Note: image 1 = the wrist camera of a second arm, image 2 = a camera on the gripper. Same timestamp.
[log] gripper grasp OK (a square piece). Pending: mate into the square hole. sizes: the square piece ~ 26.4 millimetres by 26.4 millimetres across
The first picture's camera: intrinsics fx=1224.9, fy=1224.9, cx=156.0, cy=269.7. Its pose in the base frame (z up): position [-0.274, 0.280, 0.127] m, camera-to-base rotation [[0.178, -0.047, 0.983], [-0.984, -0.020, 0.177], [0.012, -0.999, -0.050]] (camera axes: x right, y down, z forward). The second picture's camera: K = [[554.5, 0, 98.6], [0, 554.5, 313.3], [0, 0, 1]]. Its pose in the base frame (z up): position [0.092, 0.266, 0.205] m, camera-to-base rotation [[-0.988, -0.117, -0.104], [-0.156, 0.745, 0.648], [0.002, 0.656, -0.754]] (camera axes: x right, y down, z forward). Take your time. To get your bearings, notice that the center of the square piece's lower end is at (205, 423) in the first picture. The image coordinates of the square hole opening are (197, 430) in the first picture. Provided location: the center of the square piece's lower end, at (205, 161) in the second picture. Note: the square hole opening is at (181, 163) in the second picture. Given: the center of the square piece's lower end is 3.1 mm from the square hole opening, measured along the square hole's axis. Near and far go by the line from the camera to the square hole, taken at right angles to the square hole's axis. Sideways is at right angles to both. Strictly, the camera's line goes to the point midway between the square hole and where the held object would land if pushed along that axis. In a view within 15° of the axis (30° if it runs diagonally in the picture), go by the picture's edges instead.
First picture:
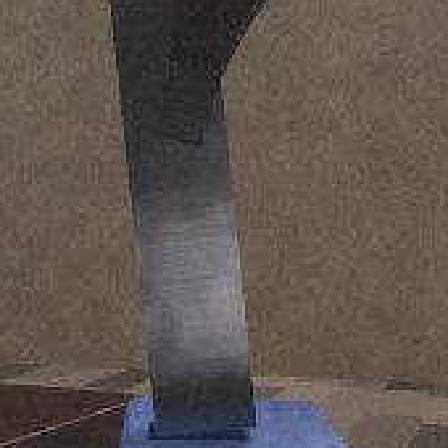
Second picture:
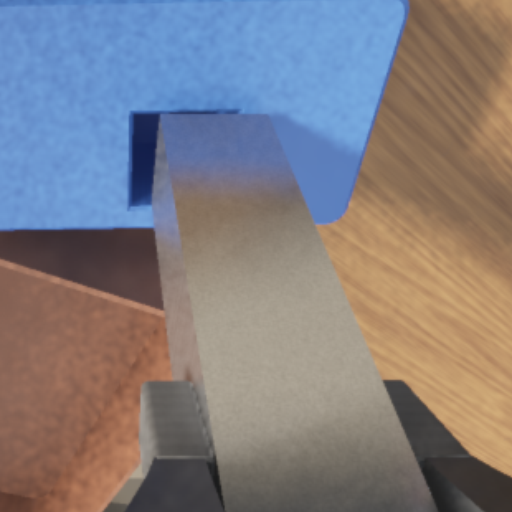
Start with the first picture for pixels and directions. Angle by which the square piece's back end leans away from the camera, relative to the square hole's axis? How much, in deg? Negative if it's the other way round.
0

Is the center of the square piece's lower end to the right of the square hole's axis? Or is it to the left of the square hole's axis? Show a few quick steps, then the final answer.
Tip at (205, 423), square hole at (197, 430)
Gap along the axis ≈ 3.1 mm
Pushed straight in, it lands at (205, 434)
Its miss has a component of 7.9 px to the right
Scale that way ≈ 3.65 px/mm
Offset = 7.9 / 3.65 = 2.2 mm
Final answer: Right

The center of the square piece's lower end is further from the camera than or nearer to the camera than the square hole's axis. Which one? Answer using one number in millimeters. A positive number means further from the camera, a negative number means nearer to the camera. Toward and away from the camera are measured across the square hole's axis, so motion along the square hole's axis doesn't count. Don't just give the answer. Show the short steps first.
The first picture: tip at (205, 423), square hole at (197, 430)
The second picture: tip at (205, 161), square hole at (181, 163)
Let g be the gap along the axis, d the offset away from the first picture's camera, and s the offset to the right in the first picture
s ≈ 2.2 mm
In the first picture it looks 2.0 mm out along the axis: 0.98 g + 0.18 d = 2.0
In the second picture it looks 6.0 mm across the axis (right is positive): -0.94 d + 0.33 s = 6.0
Solving: g = 3.1 mm, d = -5.6 mm
Final answer: -5.6

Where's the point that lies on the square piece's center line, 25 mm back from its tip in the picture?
(196, 332)

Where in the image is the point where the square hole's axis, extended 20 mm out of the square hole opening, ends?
(198, 358)

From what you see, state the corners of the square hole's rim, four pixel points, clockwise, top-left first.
(150, 421), (242, 422), (249, 440), (149, 439)

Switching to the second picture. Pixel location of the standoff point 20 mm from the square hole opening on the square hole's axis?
(191, 200)

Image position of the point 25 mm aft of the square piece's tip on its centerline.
(220, 221)

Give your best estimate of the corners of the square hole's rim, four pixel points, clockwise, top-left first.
(133, 114), (239, 112), (225, 206), (131, 207)

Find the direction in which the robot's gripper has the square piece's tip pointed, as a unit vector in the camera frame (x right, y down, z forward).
[-0.01, -0.74, 0.67]

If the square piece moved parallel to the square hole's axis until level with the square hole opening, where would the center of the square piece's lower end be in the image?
(204, 156)
